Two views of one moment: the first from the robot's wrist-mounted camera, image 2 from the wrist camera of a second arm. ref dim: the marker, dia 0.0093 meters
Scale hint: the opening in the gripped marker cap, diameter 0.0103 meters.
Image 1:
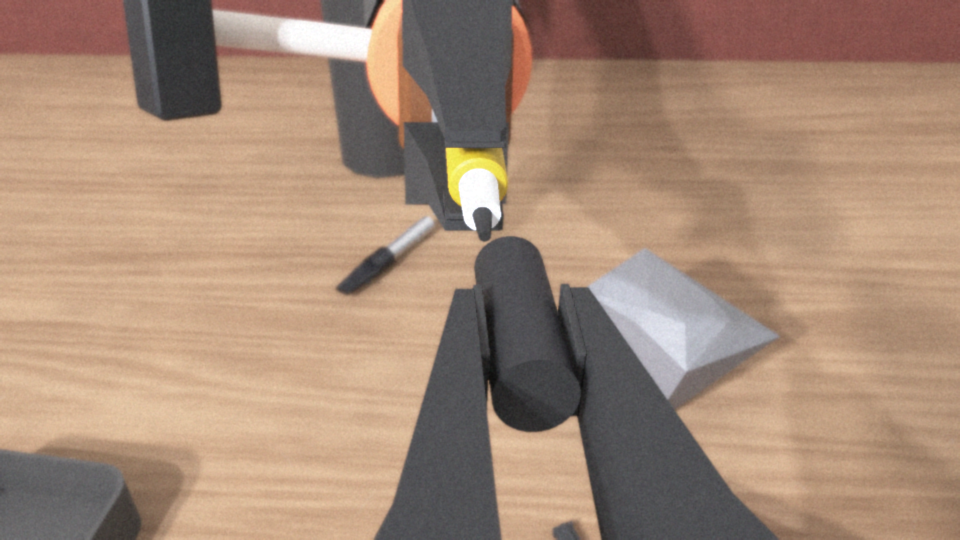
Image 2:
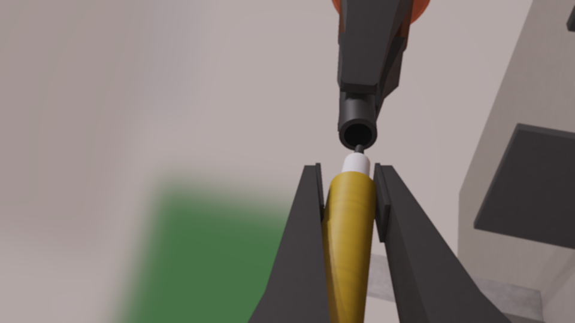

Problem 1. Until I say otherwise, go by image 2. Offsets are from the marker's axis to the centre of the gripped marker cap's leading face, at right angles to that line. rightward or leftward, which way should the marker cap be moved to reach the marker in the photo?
rightward
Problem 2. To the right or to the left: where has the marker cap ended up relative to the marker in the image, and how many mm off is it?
To the left, 1.4 mm
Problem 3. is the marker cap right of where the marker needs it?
no
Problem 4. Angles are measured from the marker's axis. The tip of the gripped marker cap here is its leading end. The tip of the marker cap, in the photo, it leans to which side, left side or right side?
right
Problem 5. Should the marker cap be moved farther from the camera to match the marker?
No
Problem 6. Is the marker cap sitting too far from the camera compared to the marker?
Yes
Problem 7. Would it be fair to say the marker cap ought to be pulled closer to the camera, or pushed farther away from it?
pulled
